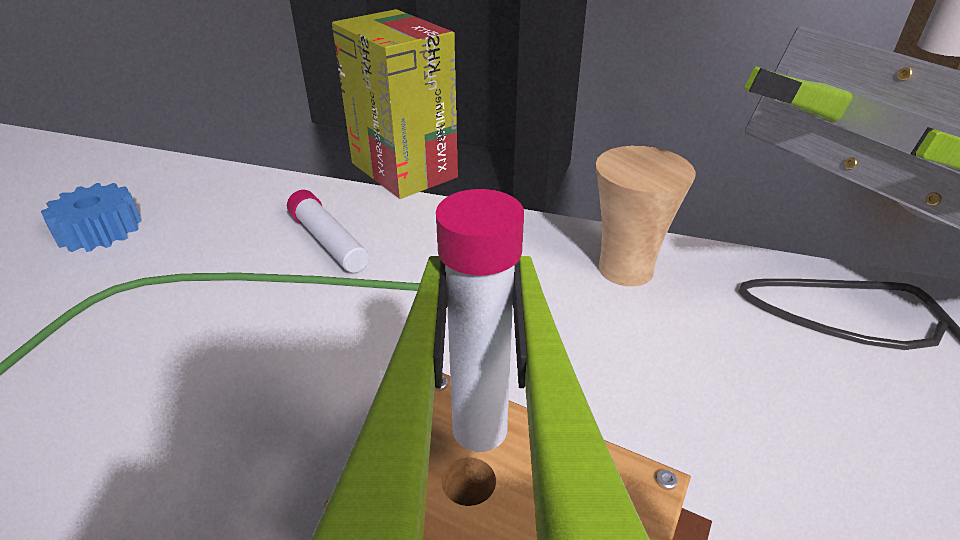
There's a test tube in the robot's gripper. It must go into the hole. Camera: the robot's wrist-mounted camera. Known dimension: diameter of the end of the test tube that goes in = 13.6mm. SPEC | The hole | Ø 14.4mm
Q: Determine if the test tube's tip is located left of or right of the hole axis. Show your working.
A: Lower end at (480, 431), hole at (468, 480)
Gap along the axis ≈ 18.0 mm
Pushed straight in, it lands at (480, 473)
Its miss has a component of 11.1 px right
Scale that way ≈ 3.75 px/mm
Offset = 11.1 / 3.75 = 3.0 mm
Answer: right
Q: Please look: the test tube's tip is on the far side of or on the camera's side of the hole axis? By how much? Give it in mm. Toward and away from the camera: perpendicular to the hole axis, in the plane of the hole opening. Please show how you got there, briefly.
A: Lower end at (480, 431), hole at (468, 480)
Gap along the axis ≈ 18.0 mm
Pushed straight in, it lands at (480, 473)
Its miss has a component of 7.5 px away from the camera
Scale that way ≈ 3.32 px/mm
Offset = 7.5 / 3.32 = 2.3 mm
Answer: 2.3 mm to the far side
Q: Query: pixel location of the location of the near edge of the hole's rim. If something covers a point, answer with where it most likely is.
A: (468, 505)
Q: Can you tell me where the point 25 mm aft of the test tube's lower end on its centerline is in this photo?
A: (480, 361)
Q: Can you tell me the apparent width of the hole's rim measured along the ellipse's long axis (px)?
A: 54
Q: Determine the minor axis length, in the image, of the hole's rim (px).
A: 48
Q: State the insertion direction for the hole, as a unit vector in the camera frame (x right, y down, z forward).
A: [0.00, 0.79, 0.61]
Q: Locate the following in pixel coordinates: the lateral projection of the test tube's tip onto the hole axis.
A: (468, 438)
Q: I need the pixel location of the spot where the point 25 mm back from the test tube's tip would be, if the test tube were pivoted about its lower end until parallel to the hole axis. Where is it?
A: (480, 361)
